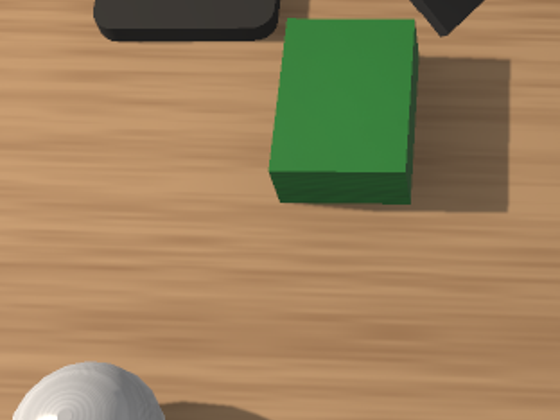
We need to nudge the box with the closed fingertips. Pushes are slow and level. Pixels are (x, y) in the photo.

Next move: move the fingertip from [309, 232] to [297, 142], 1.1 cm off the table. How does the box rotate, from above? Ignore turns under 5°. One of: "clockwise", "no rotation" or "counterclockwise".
clockwise
